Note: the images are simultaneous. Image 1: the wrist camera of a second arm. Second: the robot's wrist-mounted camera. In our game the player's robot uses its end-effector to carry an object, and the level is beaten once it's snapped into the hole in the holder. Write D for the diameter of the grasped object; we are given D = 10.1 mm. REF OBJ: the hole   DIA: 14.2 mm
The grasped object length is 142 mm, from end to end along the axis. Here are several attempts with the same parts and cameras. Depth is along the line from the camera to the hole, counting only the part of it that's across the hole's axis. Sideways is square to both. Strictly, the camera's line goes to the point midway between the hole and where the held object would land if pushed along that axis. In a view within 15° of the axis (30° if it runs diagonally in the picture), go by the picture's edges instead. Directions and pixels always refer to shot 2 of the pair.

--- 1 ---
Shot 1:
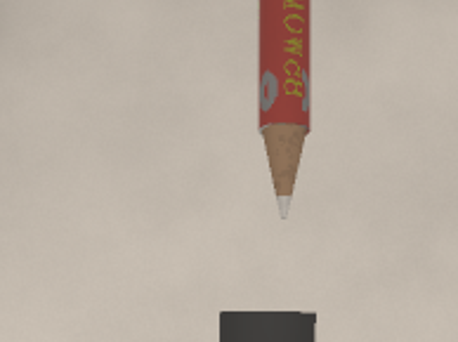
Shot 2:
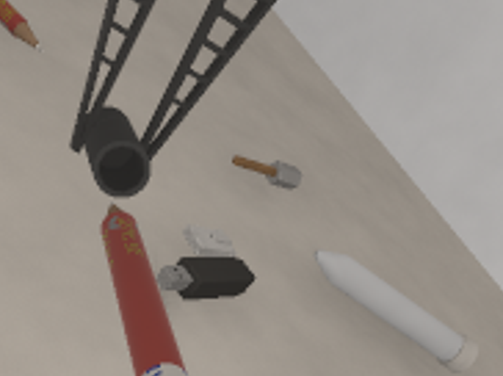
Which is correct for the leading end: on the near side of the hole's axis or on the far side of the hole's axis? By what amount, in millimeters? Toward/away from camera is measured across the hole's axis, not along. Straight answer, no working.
far side, 1.6 mm

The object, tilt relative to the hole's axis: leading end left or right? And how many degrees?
right, 1 deg

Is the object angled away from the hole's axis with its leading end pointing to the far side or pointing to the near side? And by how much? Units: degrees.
near side, 1 deg

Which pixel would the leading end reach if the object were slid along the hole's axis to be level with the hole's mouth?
[104, 182]

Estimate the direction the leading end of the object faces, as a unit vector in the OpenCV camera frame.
[-0.19, -0.58, 0.79]

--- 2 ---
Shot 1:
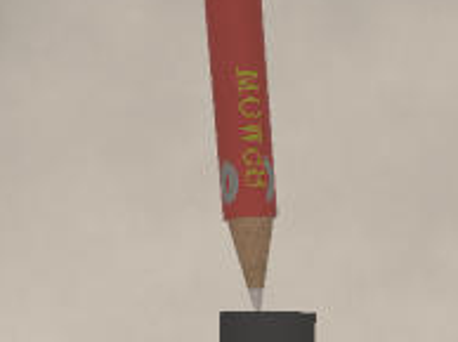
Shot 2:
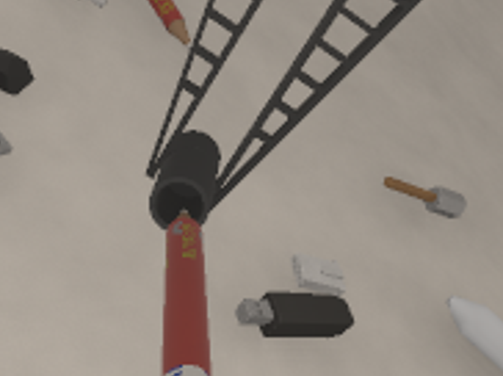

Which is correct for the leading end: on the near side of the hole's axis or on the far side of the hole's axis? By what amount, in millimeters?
far side, 0.7 mm

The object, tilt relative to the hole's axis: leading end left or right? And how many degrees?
left, 6 deg

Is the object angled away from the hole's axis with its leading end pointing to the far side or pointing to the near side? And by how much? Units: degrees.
far side, 4 deg

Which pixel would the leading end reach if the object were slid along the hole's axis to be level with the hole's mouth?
[184, 210]

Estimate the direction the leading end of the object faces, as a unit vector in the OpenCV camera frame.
[0.00, -0.57, 0.82]

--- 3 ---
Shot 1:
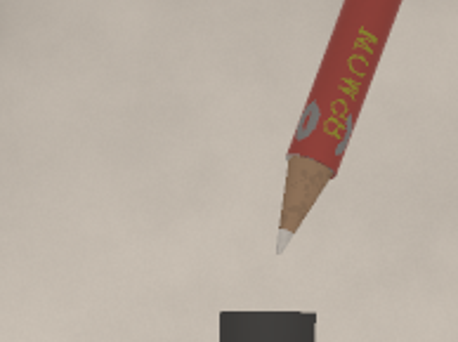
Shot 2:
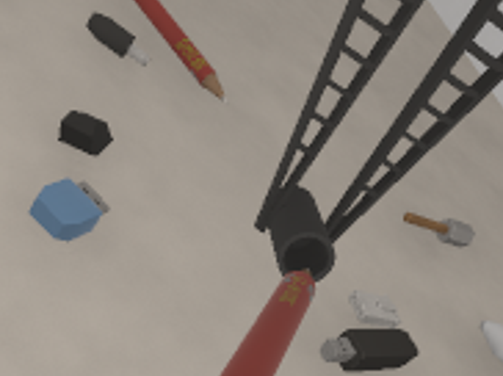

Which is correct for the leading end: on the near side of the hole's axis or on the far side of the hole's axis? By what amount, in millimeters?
near side, 2.0 mm

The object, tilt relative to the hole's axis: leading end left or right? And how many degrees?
right, 14 deg

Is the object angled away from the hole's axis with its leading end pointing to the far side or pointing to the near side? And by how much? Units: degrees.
far side, 15 deg

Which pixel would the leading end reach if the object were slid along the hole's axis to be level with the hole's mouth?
[302, 254]

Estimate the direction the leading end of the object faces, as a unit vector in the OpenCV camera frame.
[0.31, -0.41, 0.86]

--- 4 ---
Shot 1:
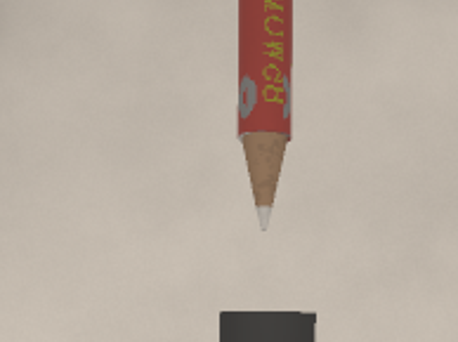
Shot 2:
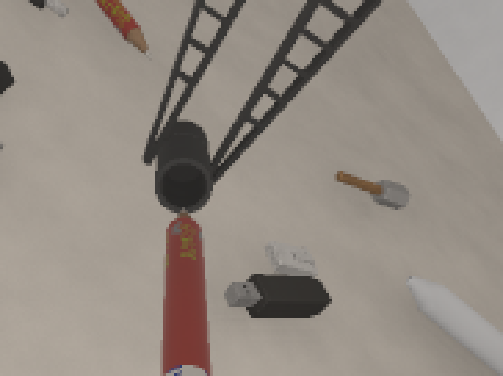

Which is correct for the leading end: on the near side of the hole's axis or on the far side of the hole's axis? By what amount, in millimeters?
far side, 1.6 mm

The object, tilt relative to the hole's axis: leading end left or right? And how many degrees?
0 deg

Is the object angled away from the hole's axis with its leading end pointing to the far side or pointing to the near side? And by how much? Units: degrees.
0 deg

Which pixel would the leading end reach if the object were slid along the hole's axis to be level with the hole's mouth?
[183, 191]

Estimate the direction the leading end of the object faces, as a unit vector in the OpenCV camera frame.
[0.00, -0.57, 0.82]

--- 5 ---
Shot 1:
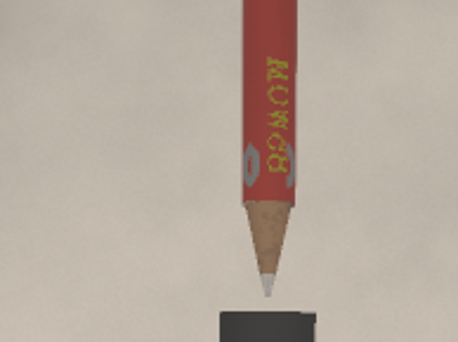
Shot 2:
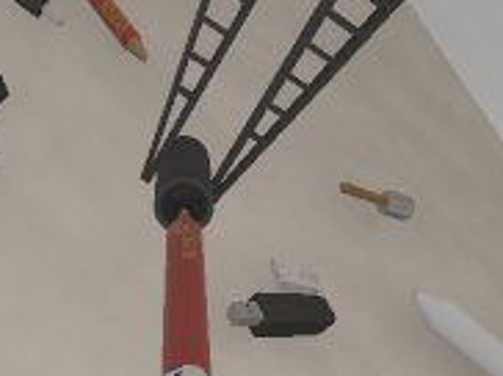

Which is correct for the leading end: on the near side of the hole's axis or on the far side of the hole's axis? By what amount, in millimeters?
0.0 mm

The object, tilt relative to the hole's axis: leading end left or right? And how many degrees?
0 deg

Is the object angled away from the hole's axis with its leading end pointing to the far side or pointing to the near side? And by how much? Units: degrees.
0 deg

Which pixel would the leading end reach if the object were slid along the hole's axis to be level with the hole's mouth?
[184, 207]

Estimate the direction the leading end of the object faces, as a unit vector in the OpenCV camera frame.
[0.00, -0.57, 0.82]
